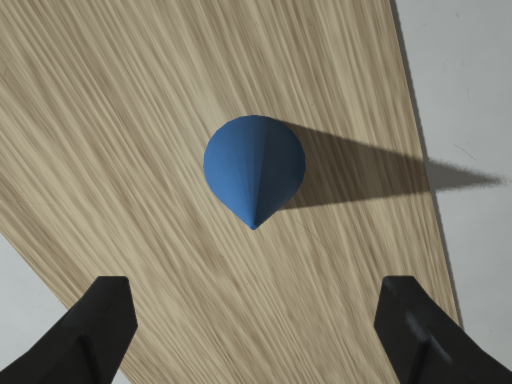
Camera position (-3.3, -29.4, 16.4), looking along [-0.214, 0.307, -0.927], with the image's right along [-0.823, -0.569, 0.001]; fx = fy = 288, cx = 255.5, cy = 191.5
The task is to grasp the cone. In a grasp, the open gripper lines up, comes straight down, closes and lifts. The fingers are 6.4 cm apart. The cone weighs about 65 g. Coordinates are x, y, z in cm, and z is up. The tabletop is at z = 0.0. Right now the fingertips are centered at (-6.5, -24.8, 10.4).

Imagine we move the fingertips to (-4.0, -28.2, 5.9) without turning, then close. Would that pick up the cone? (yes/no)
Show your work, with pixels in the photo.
Open fingertips: (163, 117) and (344, 117)
Their height above the table: 5.9 cm
Way in: clear.
Between the pads: nothing. They close 2.3 cm to the side of it.
Answer: no
